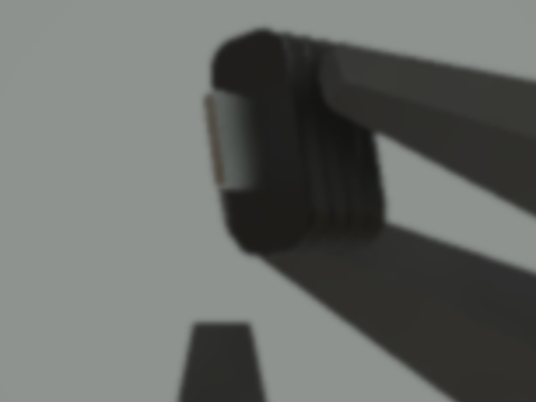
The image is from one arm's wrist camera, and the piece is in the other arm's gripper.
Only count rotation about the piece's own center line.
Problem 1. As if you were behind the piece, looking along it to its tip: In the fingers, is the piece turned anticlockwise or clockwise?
anticlockwise

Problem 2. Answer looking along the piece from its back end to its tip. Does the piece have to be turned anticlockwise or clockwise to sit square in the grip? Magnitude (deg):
clockwise, 30°

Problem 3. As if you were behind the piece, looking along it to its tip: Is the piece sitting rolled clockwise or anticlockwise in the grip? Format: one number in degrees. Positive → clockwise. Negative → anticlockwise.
-30

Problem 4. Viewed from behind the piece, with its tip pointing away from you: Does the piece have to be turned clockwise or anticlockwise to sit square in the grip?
clockwise
